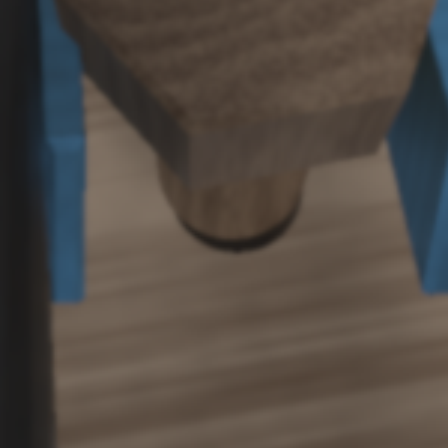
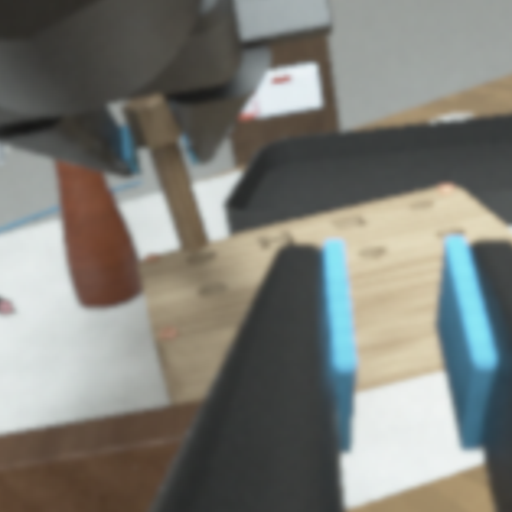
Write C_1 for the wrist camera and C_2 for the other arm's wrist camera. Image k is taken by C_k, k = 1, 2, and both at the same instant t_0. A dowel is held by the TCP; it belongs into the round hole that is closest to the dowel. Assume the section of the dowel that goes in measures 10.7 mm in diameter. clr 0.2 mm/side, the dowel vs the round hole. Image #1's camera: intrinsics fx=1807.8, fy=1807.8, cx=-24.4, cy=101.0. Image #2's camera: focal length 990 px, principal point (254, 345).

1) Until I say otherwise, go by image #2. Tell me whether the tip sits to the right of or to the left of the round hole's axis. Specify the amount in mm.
left, 2.5 mm
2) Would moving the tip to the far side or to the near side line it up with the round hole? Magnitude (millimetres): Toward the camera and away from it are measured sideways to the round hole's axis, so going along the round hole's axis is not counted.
far side, 1.2 mm
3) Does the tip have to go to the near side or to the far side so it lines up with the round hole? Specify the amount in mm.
far side, 1.2 mm
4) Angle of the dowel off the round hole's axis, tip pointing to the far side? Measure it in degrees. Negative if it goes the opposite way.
-2
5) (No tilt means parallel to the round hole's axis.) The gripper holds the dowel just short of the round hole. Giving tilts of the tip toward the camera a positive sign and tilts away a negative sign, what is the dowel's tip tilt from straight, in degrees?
+2°
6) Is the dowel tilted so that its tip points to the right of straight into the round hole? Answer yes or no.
yes
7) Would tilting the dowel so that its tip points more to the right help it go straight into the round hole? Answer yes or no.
no
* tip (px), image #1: (231, 166)
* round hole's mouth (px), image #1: (235, 186)
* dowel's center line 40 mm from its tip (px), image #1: (249, 12)
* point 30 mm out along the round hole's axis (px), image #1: (287, 109)
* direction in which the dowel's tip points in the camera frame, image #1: [0.11, 0.23, 0.97]
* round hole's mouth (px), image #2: (212, 289)
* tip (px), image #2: (195, 246)
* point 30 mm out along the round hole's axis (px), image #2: (195, 210)
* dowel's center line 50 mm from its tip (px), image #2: (150, 105)
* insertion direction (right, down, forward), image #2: [0.17, 0.87, 0.46]
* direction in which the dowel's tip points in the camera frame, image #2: [0.26, 0.86, 0.44]
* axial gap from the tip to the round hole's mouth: 17.6 mm
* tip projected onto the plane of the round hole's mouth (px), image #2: (205, 292)
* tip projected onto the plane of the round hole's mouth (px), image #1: (207, 205)
